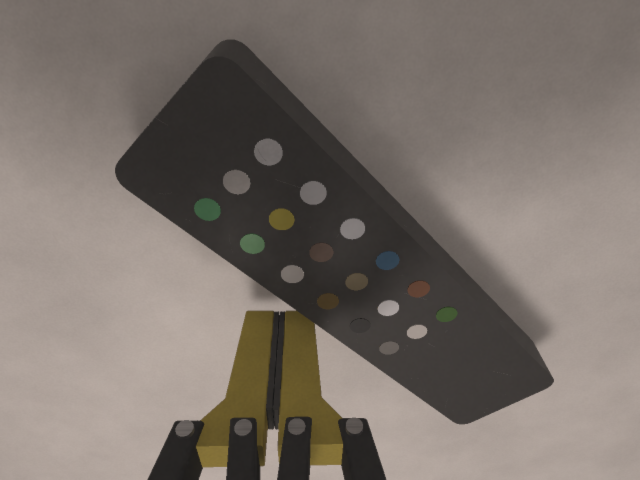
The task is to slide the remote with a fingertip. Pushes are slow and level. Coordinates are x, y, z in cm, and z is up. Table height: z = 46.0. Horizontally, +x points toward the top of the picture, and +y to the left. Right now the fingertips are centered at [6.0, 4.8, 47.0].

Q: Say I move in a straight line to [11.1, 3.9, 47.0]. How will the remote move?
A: It slides, and turns clockwise by about 25° (seen from above).

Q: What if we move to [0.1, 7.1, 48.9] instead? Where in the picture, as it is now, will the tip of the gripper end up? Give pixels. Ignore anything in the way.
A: [228, 458]

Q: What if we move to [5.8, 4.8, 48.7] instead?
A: [277, 362]
